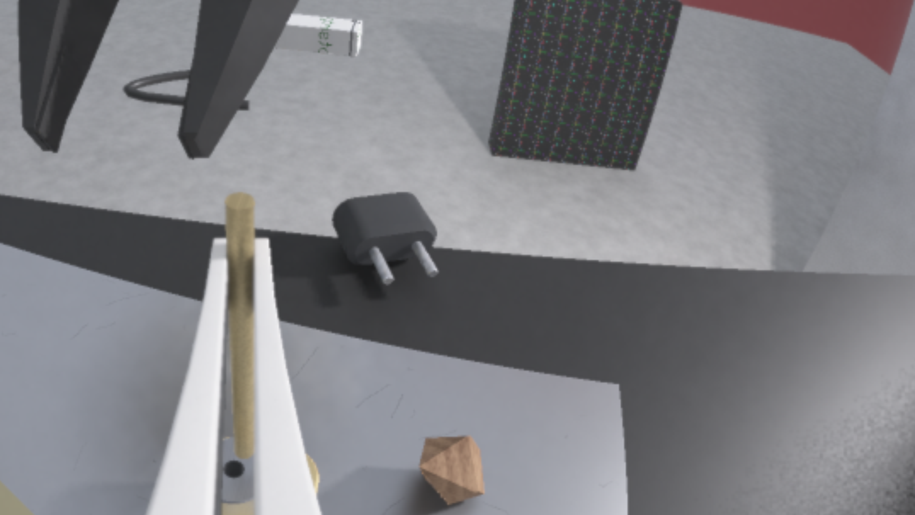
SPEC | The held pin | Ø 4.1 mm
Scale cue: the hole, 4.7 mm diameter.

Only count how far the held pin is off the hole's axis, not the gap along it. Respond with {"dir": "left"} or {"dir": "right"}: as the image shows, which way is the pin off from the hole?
{"dir": "right"}
